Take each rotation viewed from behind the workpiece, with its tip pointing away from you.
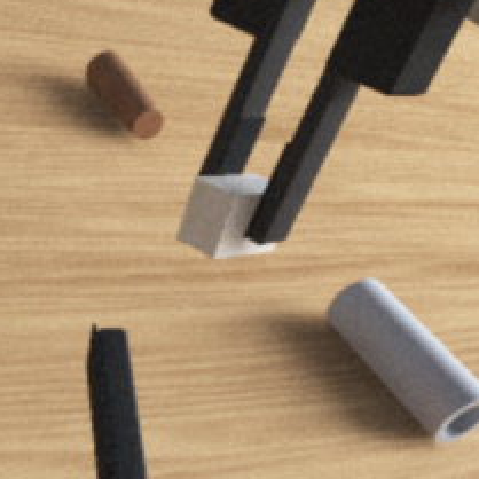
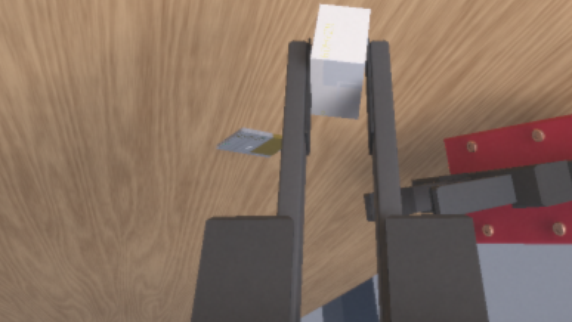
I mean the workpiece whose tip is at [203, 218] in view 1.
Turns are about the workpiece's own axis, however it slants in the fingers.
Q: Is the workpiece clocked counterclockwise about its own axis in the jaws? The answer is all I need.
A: no
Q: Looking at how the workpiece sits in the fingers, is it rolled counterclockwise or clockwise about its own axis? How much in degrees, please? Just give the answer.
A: clockwise, 6 deg
